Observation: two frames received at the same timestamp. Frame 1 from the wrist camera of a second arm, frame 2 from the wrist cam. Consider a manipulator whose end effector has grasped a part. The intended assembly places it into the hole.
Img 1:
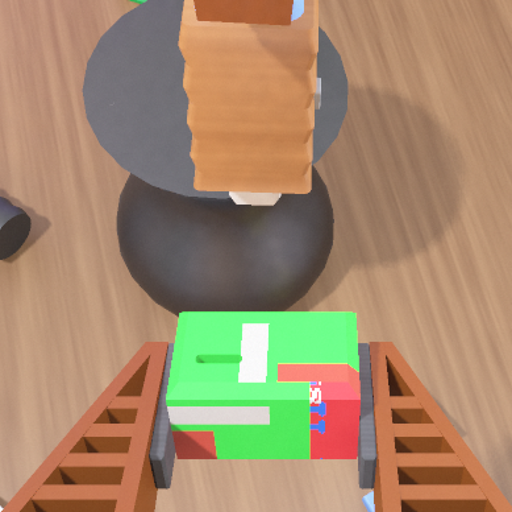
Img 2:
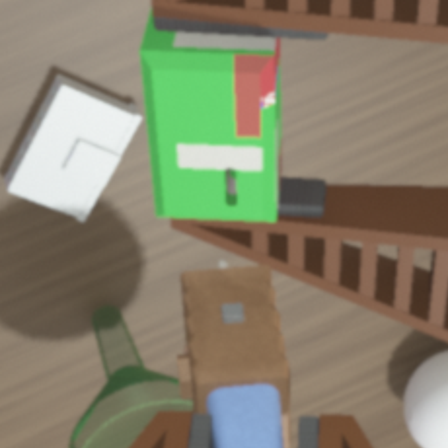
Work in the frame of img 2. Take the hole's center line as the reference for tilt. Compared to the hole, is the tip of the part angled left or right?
Left.

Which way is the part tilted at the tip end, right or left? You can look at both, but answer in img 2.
Left

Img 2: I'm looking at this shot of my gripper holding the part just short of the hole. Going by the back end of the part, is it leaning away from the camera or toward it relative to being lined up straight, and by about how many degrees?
Toward the camera, 4.1°

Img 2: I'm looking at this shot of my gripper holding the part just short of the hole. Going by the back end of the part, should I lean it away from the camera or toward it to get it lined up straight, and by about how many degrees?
Away from the camera, 4.1°

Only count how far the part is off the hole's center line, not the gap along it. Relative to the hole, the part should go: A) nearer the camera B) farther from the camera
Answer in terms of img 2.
B

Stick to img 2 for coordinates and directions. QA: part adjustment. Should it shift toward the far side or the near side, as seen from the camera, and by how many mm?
Far side, 7.3 mm

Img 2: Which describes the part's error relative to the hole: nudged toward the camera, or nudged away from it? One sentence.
It's nudged toward the camera.

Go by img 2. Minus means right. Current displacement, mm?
-0.7 mm
